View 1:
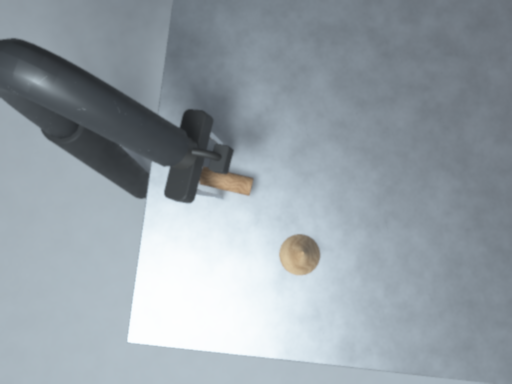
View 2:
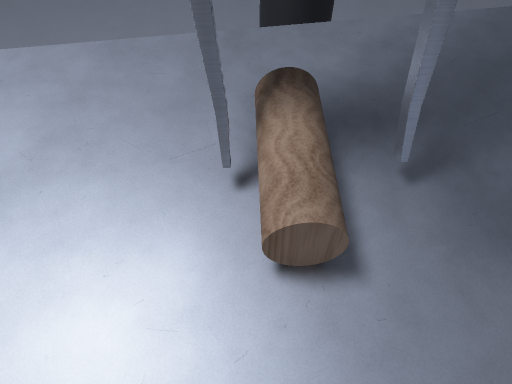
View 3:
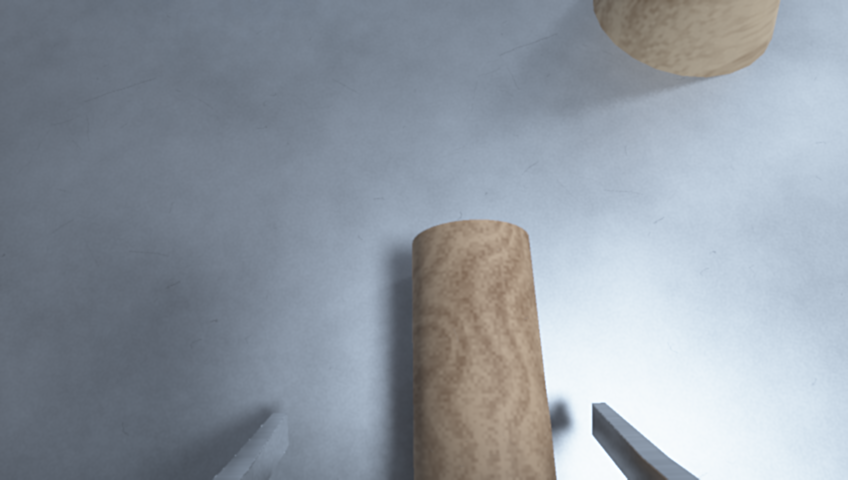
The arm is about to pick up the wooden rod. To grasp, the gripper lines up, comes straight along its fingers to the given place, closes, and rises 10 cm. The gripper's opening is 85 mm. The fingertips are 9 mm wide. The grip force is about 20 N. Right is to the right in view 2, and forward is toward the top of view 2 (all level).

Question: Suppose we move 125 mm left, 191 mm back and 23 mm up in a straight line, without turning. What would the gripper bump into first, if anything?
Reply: The wooden rod
